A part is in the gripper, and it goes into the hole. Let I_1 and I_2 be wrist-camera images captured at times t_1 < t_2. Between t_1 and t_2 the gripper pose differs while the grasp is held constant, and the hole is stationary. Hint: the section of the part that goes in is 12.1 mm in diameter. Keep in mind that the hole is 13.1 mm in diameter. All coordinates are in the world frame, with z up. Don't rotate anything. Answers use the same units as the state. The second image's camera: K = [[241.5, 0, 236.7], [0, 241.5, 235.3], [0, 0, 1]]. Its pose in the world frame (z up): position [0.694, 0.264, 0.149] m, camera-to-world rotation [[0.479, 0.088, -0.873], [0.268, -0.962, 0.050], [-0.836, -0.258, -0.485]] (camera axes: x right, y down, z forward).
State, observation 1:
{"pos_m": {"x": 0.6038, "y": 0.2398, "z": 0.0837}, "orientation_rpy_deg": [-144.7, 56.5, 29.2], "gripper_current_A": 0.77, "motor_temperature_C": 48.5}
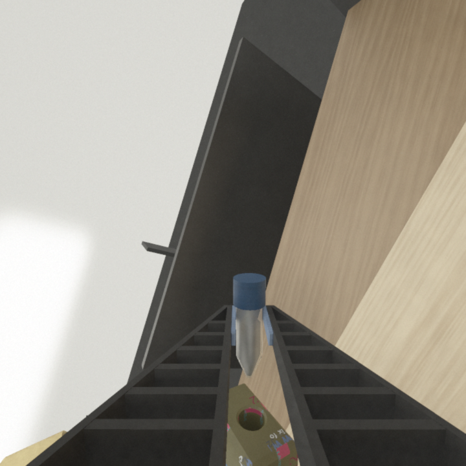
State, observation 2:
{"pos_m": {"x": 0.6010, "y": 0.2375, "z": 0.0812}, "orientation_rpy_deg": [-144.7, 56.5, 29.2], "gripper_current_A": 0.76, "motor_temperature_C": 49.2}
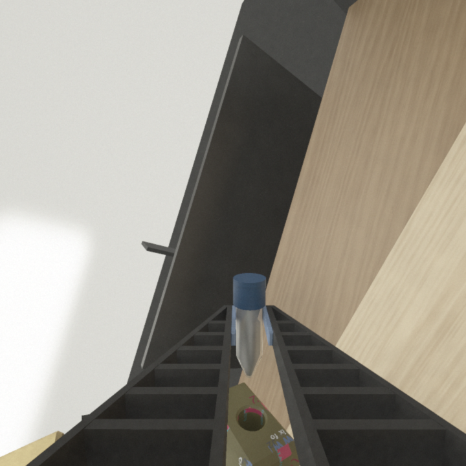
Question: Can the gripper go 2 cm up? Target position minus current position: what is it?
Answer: {"x": 0.0000, "y": 0.0000, "z": 0.0200}

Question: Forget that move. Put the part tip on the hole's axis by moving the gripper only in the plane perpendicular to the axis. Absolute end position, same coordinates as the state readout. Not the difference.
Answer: {"x": 0.6020, "y": 0.2379, "z": 0.0799}
